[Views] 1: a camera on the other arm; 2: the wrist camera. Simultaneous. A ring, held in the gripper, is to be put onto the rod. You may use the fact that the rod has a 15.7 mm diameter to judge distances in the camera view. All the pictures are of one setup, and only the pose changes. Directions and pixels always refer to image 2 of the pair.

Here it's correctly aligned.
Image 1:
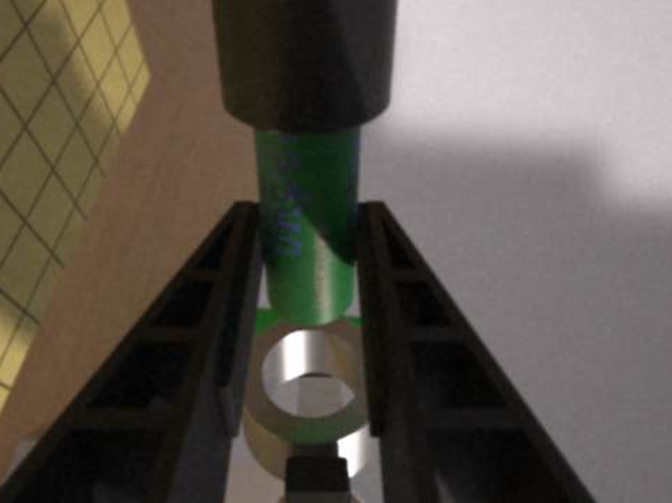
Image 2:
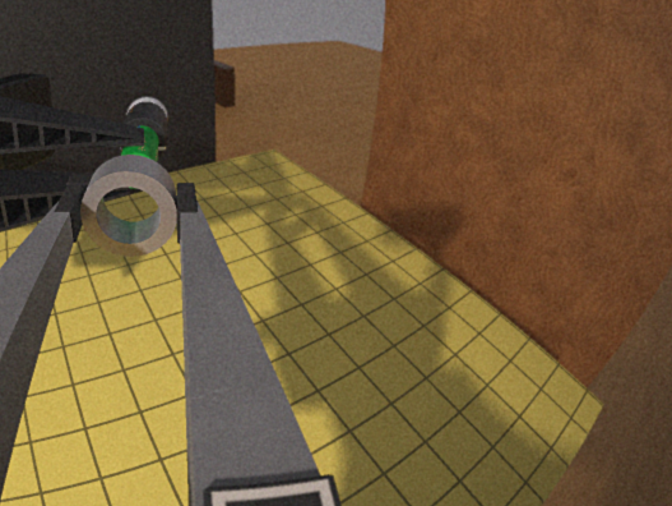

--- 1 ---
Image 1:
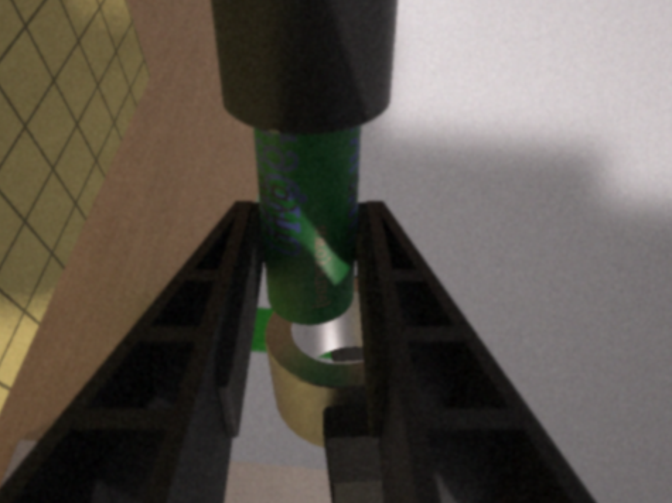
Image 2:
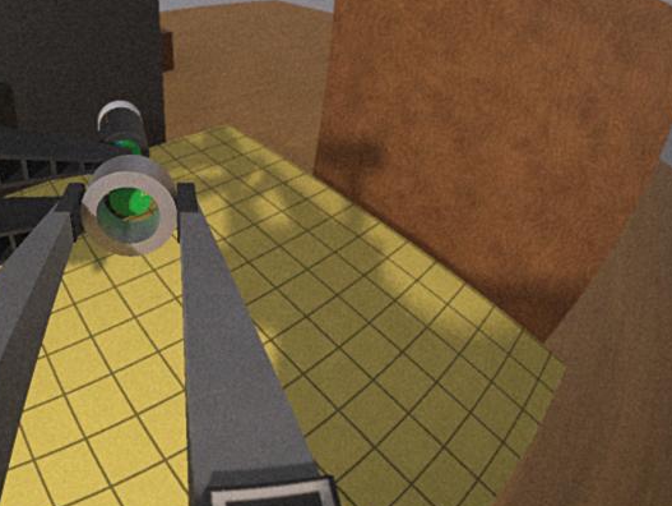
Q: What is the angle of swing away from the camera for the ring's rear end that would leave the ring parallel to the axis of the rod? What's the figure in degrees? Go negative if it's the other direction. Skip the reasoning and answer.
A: 6.0

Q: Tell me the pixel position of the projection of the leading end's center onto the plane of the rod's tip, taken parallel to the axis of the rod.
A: [130, 183]

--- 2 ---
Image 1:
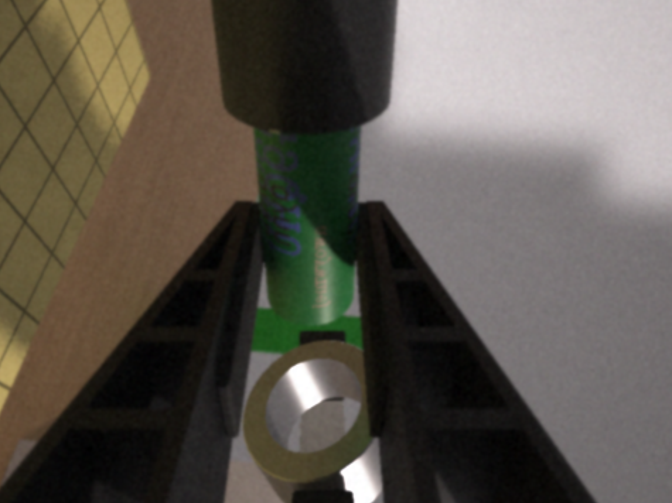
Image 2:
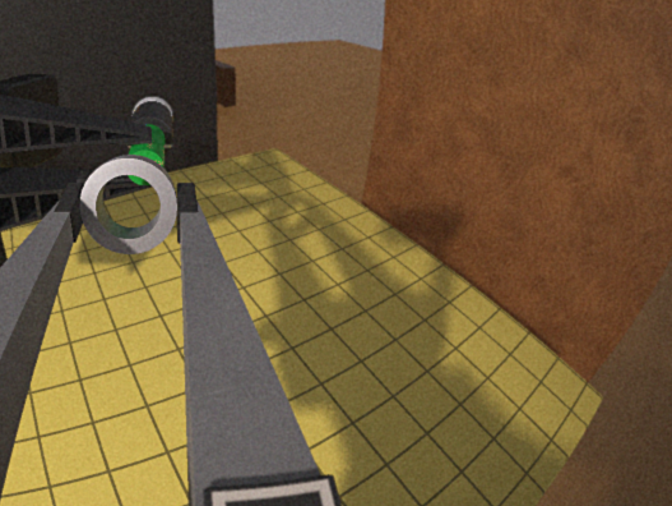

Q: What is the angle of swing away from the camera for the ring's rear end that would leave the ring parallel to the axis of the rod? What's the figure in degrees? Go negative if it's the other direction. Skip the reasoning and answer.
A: 15.9

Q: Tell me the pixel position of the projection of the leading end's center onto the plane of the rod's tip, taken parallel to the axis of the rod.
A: [137, 167]

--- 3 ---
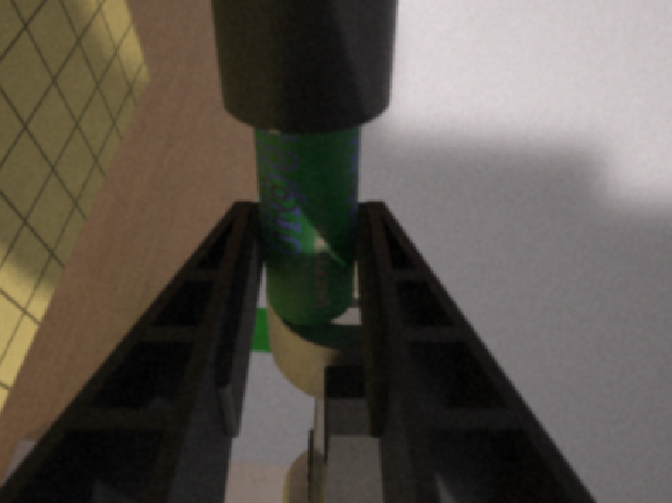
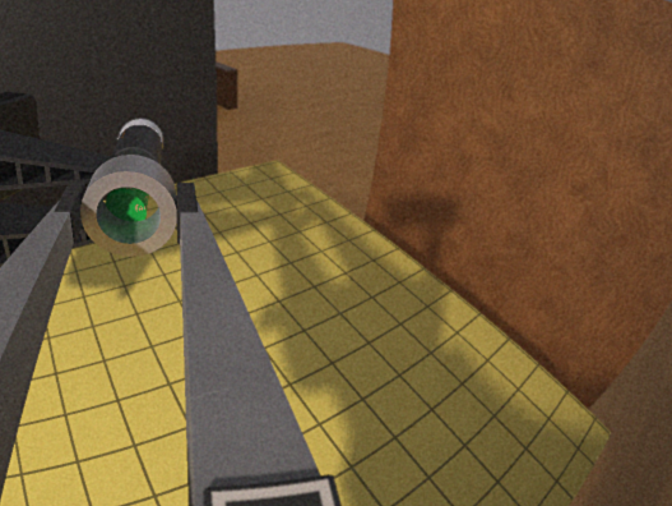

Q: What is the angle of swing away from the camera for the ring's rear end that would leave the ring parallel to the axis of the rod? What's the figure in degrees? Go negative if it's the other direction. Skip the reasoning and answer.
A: 0.0

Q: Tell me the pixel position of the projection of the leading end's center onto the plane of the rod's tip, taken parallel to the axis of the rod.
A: [132, 195]

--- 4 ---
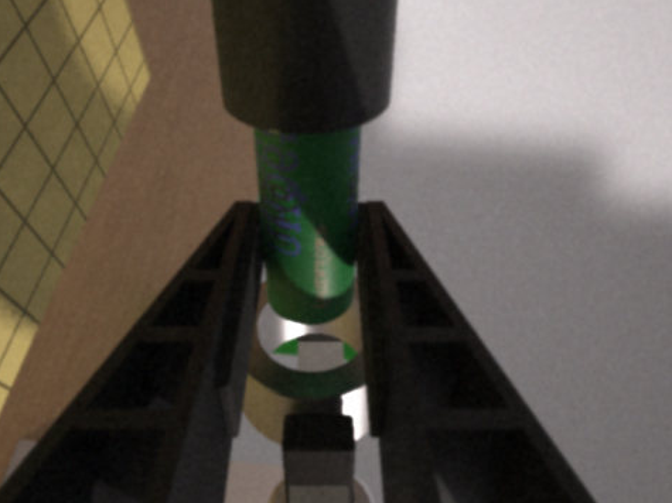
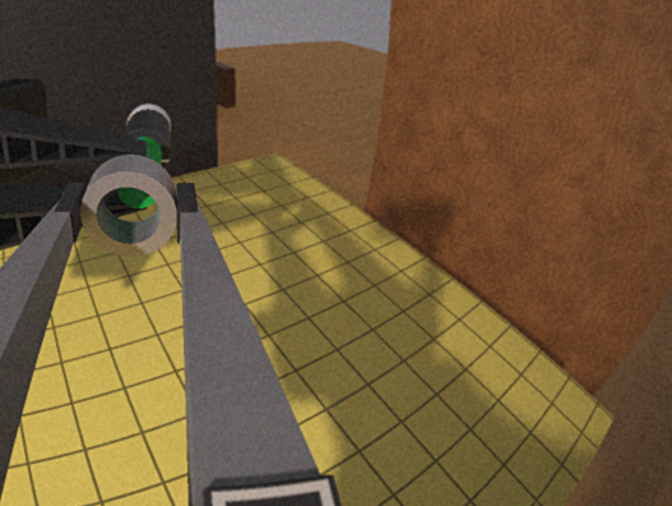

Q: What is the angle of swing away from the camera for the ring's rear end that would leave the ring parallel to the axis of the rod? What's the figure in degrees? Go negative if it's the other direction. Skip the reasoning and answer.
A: -0.1

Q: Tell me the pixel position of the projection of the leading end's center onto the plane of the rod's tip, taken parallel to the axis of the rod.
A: [133, 188]

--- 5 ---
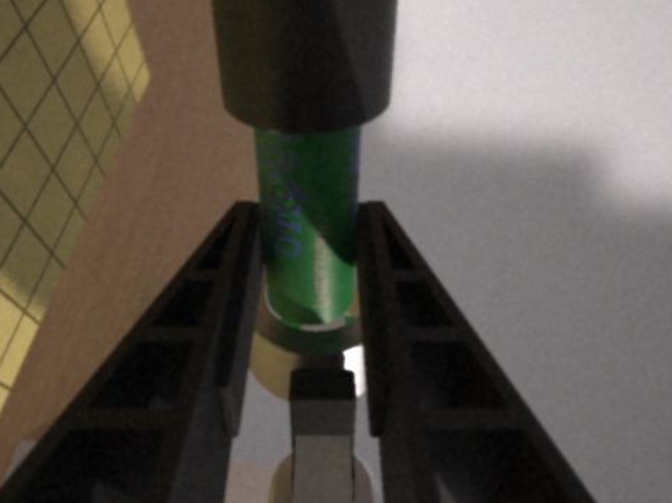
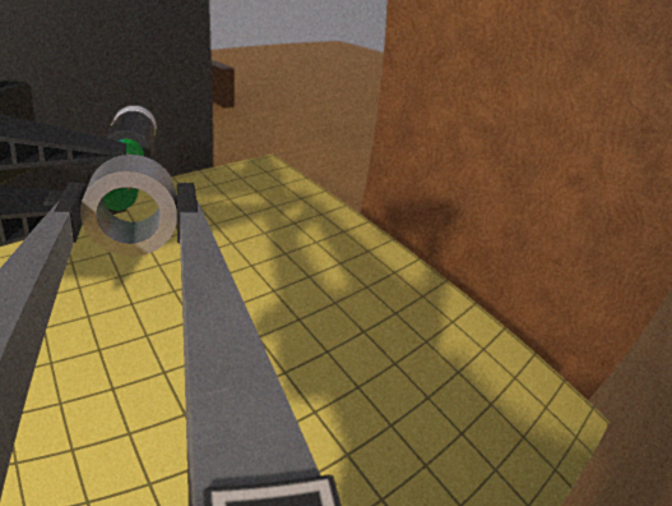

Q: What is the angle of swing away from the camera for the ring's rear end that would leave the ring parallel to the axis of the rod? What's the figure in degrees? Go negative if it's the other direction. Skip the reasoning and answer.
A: 0.0

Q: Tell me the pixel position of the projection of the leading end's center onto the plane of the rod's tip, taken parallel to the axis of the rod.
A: [133, 189]
